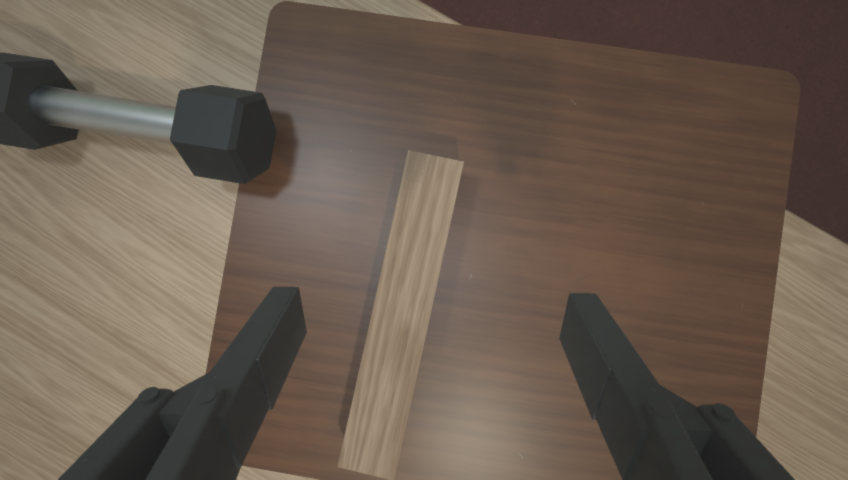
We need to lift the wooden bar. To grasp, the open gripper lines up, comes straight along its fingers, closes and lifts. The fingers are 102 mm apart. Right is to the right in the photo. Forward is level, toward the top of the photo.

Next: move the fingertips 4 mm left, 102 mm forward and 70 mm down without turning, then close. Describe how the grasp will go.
The fingers miss it, and close on air.
